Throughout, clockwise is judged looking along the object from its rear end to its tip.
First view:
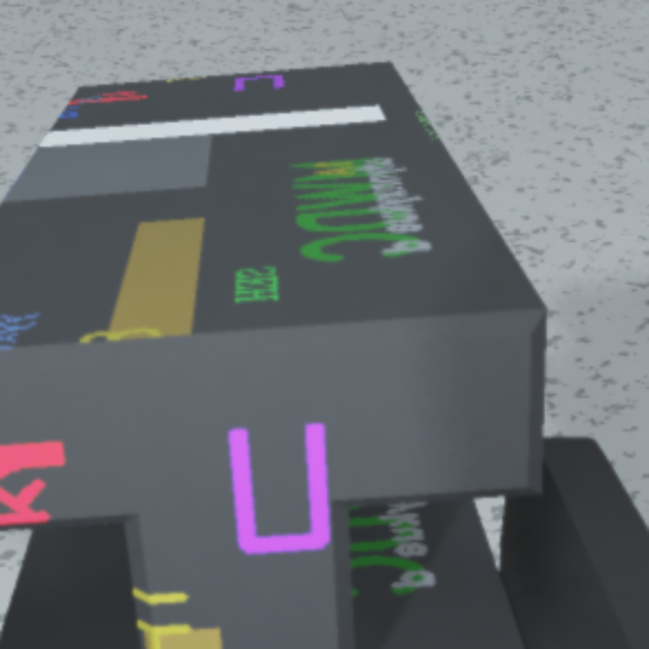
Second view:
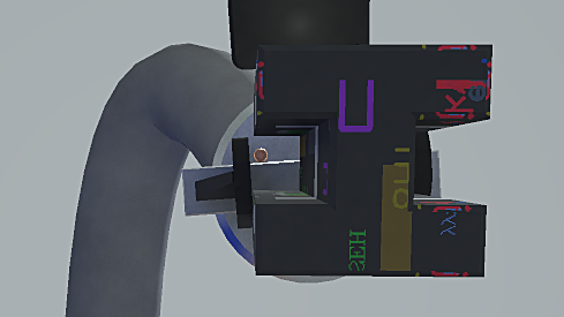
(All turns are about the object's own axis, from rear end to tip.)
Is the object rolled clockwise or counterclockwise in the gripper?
counterclockwise
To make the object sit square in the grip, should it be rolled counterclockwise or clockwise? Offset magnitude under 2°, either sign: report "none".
clockwise
